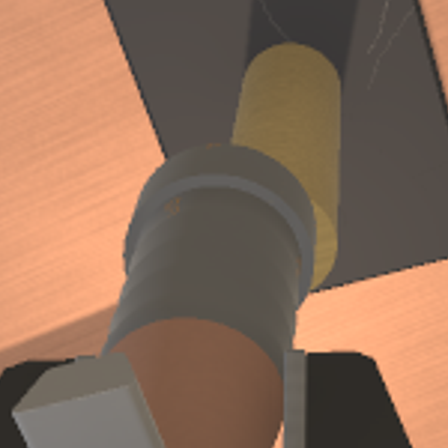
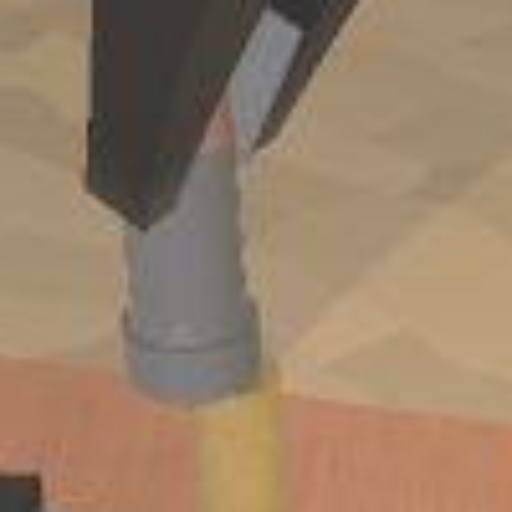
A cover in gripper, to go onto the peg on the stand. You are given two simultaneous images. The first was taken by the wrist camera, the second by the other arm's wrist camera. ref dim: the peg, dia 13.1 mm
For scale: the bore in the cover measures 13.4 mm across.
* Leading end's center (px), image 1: [226, 227]
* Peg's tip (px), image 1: [274, 244]
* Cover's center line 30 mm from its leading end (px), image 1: [196, 373]
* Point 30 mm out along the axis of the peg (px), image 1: [258, 395]
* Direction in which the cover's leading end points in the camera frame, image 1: [-0.05, -0.49, 0.87]
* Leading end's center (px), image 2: [194, 369]
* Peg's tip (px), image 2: [233, 371]
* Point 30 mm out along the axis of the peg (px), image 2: [222, 173]
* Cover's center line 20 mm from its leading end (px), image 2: [182, 238]
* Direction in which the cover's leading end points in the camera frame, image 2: [0.05, 0.85, 0.53]
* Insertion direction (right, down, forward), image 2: [0.04, 0.85, 0.53]
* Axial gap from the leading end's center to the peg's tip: 2.1 mm
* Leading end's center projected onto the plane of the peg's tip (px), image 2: [195, 382]
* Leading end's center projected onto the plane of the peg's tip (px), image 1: [227, 218]

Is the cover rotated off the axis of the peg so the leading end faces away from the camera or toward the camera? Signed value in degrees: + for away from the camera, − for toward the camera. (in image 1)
+1

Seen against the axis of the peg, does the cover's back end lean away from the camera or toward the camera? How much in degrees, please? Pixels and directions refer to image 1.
Toward, 1 deg

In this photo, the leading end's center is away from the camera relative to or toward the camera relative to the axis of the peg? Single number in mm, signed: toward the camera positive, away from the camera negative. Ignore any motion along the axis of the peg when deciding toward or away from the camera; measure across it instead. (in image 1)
+2.2
